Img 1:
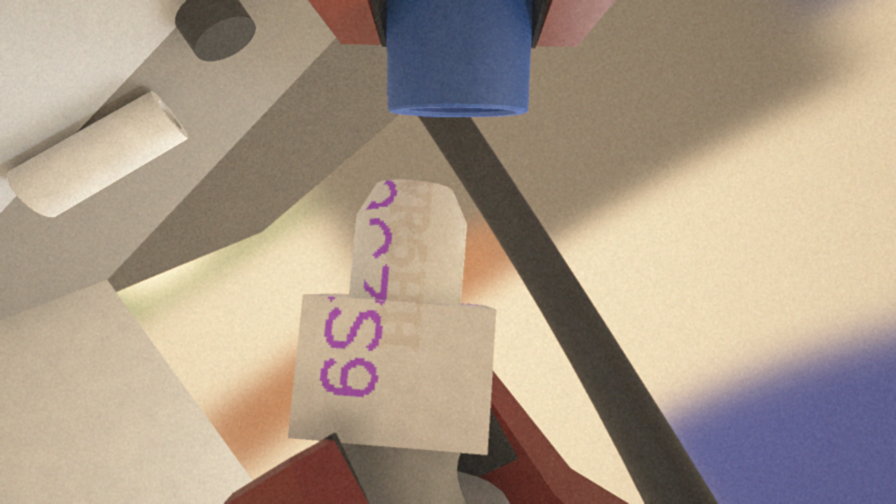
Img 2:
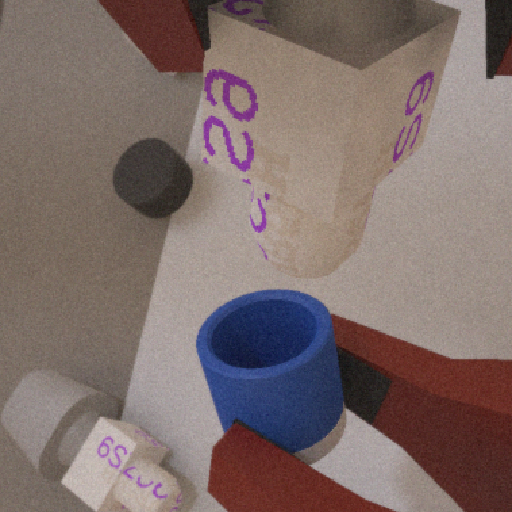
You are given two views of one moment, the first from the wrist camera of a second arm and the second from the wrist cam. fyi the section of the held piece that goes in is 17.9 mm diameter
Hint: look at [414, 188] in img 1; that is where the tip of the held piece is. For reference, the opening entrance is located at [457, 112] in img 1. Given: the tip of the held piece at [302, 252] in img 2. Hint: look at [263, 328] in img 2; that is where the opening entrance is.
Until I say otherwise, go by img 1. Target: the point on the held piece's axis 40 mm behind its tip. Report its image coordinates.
[393, 440]

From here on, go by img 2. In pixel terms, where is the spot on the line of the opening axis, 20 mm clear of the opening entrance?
[239, 228]

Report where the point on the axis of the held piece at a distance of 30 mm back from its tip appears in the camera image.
[332, 71]

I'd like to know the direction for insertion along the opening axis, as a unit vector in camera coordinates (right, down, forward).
[0.13, 0.77, 0.63]

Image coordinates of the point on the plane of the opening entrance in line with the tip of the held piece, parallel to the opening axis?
[312, 313]

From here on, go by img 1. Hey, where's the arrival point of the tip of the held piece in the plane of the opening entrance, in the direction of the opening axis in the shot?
[414, 109]

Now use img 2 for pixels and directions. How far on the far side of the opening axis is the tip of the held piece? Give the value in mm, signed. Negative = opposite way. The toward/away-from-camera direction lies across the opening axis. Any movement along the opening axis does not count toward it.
1.4

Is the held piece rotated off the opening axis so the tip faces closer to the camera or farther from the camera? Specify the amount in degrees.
Farther, 8.3 deg

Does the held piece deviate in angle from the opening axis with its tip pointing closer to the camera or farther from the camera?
Farther

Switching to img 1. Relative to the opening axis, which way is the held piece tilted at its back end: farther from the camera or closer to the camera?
Closer
